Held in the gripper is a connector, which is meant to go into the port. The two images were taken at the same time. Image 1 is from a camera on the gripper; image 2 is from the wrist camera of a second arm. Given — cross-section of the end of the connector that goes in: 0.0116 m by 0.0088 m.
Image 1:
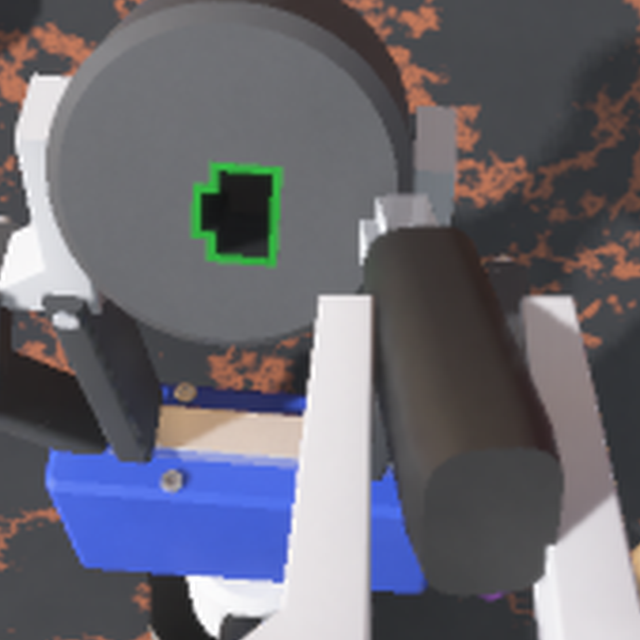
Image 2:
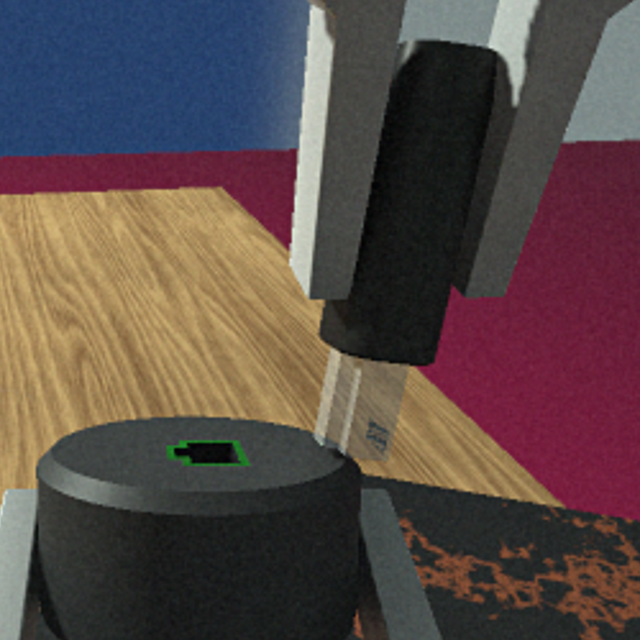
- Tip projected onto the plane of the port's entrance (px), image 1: (400, 230)
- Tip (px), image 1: (400, 233)
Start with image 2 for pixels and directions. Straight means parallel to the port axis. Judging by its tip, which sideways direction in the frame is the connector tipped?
Left
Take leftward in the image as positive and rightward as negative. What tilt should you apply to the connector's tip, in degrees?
-8°
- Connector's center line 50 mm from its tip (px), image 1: (477, 480)
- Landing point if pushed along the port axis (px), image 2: (352, 453)
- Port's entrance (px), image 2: (212, 452)
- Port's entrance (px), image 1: (243, 215)
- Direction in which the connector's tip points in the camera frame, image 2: [-0.13, 0.96, 0.23]
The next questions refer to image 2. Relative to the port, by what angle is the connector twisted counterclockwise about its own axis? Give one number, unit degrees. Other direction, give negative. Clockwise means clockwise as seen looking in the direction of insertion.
4
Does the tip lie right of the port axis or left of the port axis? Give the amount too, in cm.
Right, 2.1 cm
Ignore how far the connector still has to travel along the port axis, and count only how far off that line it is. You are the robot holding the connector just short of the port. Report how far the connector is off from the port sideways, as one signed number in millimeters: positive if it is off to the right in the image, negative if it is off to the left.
+21 mm
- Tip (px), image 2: (353, 447)
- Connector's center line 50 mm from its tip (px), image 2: (424, 101)
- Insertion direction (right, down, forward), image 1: [0.03, -0.36, 0.93]
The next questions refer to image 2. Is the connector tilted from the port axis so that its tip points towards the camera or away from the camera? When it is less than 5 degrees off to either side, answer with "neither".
neither
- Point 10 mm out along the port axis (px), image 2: (213, 388)
